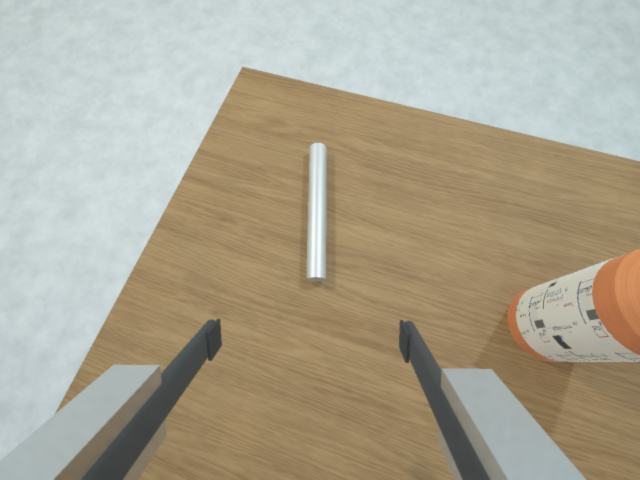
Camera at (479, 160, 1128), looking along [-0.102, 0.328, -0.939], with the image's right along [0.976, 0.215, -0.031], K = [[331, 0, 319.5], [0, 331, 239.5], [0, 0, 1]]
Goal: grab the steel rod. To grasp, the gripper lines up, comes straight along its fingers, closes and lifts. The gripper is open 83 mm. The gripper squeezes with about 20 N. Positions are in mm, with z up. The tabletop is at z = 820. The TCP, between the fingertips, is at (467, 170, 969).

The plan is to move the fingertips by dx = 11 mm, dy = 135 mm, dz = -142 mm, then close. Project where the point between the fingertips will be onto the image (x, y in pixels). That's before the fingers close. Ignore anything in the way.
(359, 210)

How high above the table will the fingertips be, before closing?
7 mm

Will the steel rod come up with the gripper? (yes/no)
no

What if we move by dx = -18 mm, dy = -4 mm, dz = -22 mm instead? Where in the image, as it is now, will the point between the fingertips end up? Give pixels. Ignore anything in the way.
(277, 337)

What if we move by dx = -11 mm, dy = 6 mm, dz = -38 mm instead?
(297, 323)

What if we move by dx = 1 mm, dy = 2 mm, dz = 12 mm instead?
(310, 327)

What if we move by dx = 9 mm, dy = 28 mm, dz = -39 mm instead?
(339, 293)
